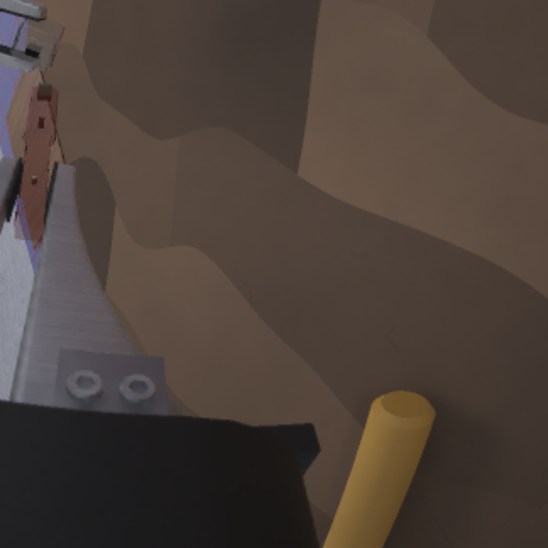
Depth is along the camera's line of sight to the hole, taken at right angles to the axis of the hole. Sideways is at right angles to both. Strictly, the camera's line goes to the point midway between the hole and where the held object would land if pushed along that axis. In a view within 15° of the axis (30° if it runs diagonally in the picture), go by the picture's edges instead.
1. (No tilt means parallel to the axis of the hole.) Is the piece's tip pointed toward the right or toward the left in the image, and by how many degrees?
Toward the left, 5°
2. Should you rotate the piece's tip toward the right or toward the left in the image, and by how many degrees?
Toward the right, 5°
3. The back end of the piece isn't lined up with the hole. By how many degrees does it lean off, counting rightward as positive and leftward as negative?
+5°
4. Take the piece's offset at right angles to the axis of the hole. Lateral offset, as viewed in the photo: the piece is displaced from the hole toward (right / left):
Right
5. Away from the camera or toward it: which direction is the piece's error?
Away from the camera.
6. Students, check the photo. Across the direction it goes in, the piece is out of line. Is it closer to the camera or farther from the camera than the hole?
Farther
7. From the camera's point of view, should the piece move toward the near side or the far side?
Toward the near side.
